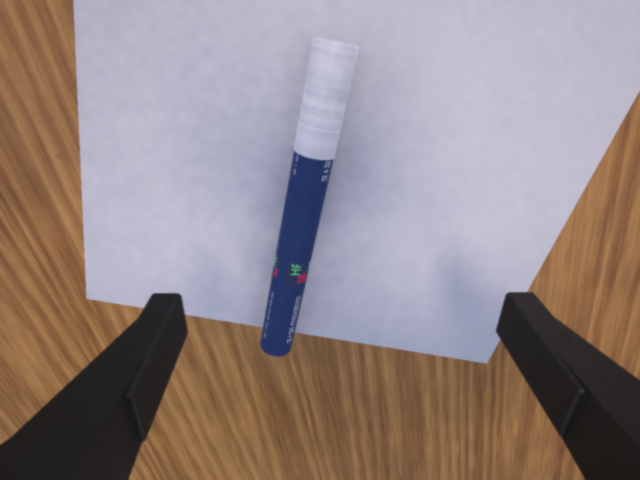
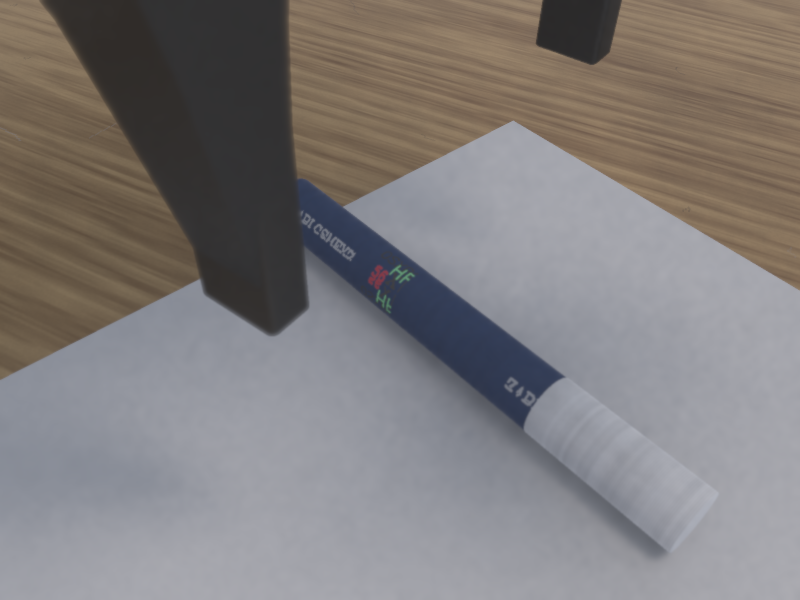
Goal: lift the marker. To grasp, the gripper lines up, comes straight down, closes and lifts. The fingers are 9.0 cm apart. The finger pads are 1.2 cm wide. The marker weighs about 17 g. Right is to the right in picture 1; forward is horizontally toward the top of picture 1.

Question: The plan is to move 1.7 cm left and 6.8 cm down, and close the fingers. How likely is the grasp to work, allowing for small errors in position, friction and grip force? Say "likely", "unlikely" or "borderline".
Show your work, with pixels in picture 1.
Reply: Open fingertips: (187, 215) and (396, 215)
Their height above the table: 0.4 cm
Way in: clear.
The fingers overlap it by 1.2 cm from their tips.
Width at the pads: 1.8 cm
Once gripped, the pads press on it head-on.
Weight: about 17 g
Center of mass: (300, 220), 0.1 cm horizontally from the middle of where it's gripped
The pads can hold that.
Answer: likely

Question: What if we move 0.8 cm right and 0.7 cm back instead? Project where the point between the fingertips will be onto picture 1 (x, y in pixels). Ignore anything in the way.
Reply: (369, 330)

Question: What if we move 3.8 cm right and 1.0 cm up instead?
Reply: (490, 334)

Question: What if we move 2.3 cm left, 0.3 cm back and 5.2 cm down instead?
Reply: (276, 239)

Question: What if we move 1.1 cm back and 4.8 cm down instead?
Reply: (334, 261)

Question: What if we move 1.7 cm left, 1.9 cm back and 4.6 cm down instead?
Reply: (291, 280)

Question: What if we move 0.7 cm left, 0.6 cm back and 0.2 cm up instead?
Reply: (319, 336)

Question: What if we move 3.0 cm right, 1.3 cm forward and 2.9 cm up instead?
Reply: (503, 347)
